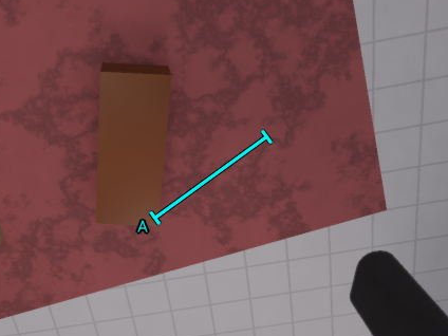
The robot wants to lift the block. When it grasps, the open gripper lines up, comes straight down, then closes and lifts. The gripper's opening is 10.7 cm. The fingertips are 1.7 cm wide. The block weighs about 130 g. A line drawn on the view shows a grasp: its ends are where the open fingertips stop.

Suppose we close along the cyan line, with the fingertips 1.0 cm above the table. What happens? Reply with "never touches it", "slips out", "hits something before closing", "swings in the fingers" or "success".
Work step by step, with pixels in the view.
Open fingertips: (154, 217) and (266, 136)
Way in: a finger hits the block at (147, 225).
Answer: hits something before closing
